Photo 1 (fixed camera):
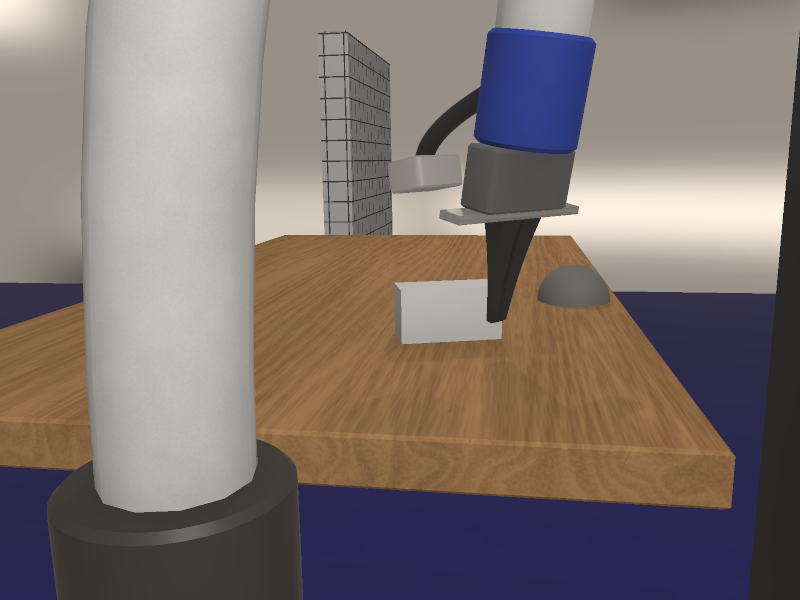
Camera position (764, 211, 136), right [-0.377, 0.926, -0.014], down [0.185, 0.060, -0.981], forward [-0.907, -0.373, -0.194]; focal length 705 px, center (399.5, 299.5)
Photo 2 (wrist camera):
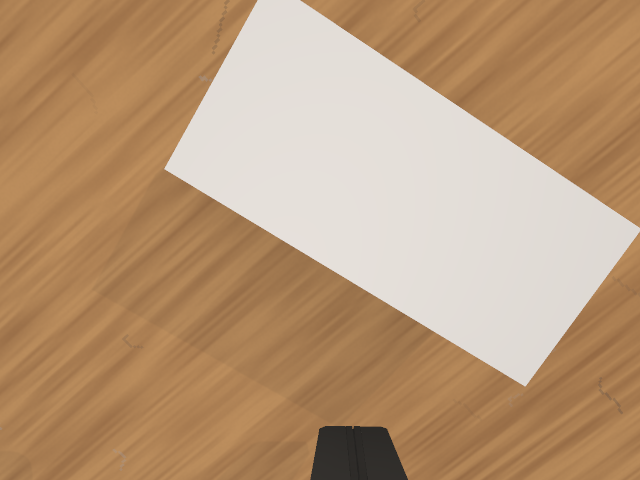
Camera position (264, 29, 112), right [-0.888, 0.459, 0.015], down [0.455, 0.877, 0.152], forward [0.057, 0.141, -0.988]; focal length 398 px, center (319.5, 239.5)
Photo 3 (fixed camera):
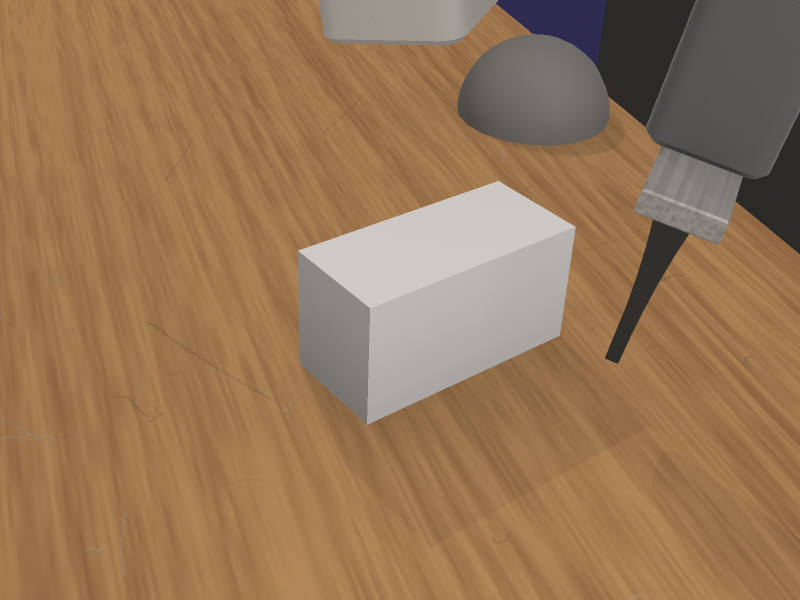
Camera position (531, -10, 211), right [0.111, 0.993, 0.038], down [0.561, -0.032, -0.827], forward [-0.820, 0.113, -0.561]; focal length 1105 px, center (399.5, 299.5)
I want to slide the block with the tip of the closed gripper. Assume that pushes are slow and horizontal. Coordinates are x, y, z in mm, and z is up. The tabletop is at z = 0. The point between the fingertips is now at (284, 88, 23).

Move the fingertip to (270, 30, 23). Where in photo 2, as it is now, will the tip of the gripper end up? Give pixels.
(290, 195)

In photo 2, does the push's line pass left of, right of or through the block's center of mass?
Left of it

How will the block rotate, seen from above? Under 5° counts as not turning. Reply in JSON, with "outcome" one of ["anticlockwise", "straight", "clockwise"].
{"outcome": "clockwise"}

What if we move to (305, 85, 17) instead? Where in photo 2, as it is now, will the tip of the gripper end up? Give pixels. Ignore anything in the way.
(271, 444)

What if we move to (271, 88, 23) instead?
(397, 409)
